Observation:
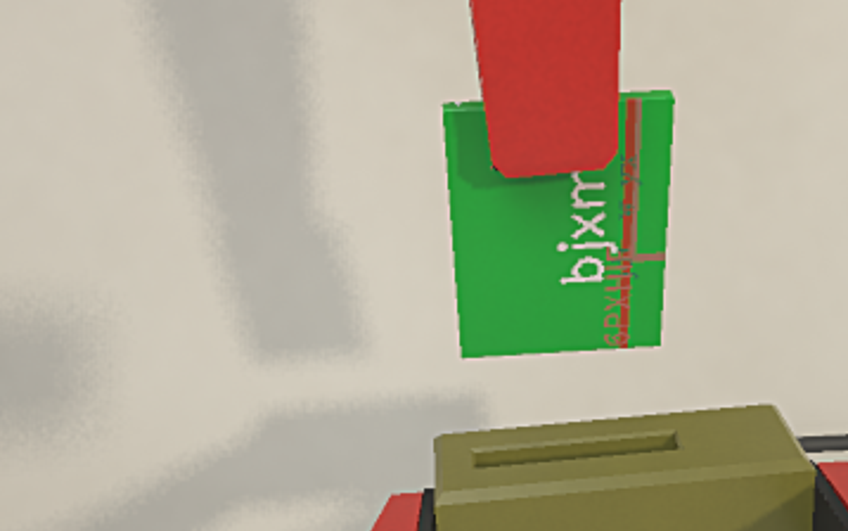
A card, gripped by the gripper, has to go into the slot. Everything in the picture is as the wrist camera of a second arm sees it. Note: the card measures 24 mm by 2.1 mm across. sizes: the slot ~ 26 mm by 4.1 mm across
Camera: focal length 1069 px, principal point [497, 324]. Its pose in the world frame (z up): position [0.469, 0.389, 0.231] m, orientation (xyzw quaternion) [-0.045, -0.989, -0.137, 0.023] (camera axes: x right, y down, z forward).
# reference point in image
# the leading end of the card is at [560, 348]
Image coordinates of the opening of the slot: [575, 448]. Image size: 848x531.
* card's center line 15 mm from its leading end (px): [559, 241]
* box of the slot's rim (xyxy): [474, 431, 679, 466]
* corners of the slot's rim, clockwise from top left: [474, 449], [673, 431], [679, 447], [475, 466]
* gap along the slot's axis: 15.3 mm
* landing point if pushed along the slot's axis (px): [566, 456]
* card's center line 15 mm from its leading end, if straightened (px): [553, 231]

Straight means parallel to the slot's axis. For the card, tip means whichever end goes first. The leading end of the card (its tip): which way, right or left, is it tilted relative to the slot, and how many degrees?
Left, 2°

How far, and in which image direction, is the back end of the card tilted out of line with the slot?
2° to the right

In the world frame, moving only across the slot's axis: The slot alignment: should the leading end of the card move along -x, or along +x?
-x

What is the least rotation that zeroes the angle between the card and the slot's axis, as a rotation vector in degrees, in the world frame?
[11, 0, 1]

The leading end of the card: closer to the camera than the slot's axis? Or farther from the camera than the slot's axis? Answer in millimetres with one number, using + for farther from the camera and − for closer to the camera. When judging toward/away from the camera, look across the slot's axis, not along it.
-1.9

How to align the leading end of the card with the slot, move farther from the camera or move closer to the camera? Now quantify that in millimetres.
1.9 mm farther

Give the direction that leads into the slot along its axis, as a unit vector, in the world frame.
[0.00, 0.99, -0.15]

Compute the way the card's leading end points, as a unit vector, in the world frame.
[0.02, 0.94, -0.33]

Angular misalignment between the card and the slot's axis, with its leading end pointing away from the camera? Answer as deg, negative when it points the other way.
10

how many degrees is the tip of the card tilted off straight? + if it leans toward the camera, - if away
-10°

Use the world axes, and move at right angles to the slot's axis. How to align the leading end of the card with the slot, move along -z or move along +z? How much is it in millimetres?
1.7 mm -z
